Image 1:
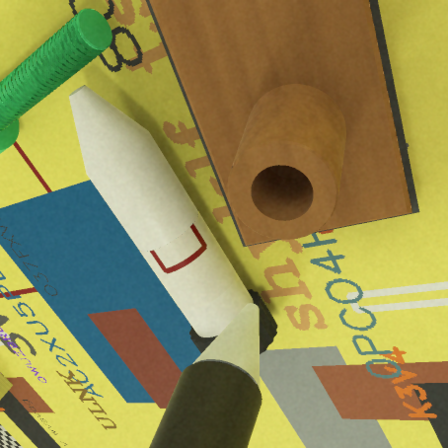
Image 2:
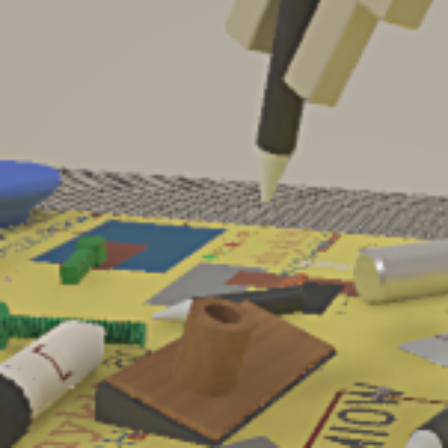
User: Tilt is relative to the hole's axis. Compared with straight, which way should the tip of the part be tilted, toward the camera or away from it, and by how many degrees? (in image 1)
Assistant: Away from the camera, 4°
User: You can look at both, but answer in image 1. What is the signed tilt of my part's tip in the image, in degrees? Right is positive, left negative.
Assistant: 5°
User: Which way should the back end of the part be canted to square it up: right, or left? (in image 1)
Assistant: It should be canted right.
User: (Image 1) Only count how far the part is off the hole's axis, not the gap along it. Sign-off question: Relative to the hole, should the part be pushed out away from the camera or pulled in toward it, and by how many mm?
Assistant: Out away from the camera, 3 mm
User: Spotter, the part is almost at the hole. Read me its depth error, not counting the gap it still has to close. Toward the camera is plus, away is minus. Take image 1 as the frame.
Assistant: +3 mm
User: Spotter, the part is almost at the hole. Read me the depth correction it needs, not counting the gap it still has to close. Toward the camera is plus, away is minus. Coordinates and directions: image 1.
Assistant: -3 mm
